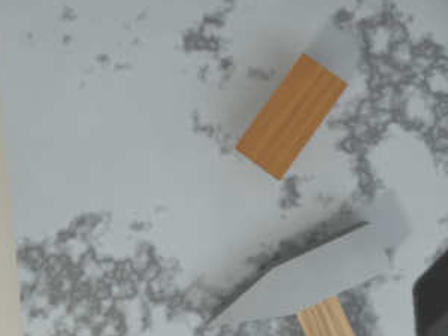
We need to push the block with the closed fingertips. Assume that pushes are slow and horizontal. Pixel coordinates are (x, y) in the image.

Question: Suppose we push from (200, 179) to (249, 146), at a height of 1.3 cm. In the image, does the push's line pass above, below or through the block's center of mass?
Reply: Through it

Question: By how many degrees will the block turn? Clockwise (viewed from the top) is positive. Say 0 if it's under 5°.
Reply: 0
